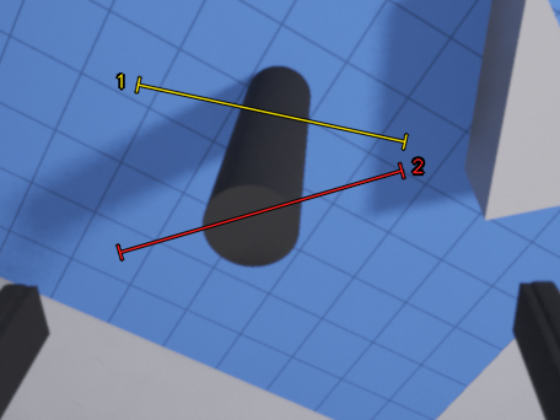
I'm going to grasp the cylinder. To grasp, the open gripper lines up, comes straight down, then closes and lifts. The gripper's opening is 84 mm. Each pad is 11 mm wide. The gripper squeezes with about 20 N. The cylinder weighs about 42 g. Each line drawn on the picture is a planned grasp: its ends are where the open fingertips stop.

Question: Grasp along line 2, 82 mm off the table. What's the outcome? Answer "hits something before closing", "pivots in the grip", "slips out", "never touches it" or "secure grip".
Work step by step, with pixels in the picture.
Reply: Open fingertips: (120, 252) and (401, 170)
Way in: clear.
The fingers overlap it by 11 mm from their tips.
Width at the pads: 24 mm
Once gripped, the pads press on it head-on.
Weight: about 42 g
Center of mass: (268, 148), 2 mm horizontally from the middle of where it's gripped
The pads can hold that.
Answer: secure grip
